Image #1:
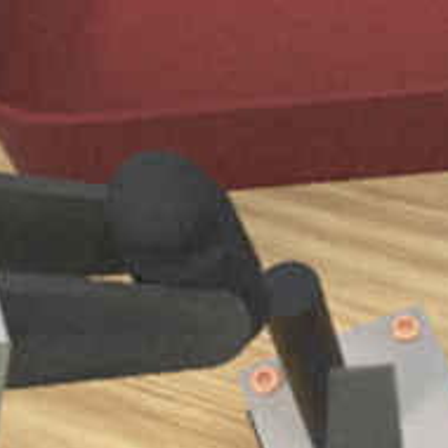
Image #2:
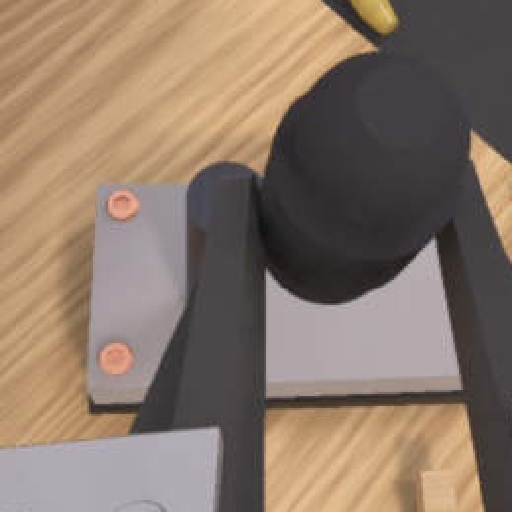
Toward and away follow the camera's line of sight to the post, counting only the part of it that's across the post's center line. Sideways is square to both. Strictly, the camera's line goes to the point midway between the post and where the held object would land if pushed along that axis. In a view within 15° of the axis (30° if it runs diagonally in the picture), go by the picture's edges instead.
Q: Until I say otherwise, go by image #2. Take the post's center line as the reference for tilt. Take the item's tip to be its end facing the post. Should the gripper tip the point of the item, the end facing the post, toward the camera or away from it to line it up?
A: Toward the camera

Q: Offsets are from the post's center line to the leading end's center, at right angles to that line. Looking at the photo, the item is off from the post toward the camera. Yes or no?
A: Yes

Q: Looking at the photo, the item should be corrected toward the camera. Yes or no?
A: No

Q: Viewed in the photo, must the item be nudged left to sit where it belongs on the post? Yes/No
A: Yes

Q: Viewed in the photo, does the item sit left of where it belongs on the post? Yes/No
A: No
